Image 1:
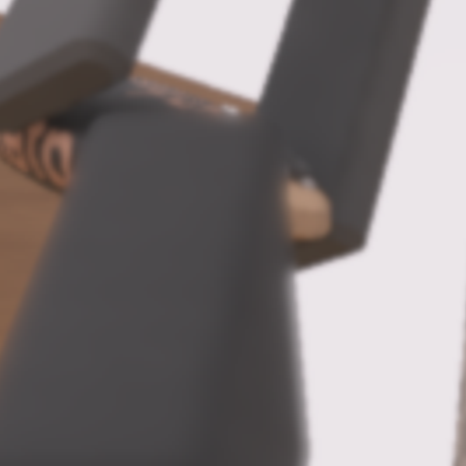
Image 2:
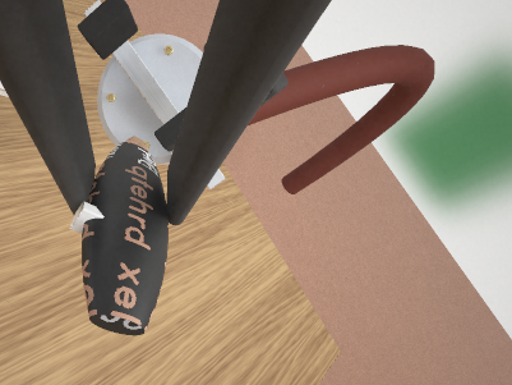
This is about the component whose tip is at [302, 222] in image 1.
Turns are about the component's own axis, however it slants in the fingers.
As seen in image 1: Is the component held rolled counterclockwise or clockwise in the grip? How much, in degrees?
27 degrees counterclockwise
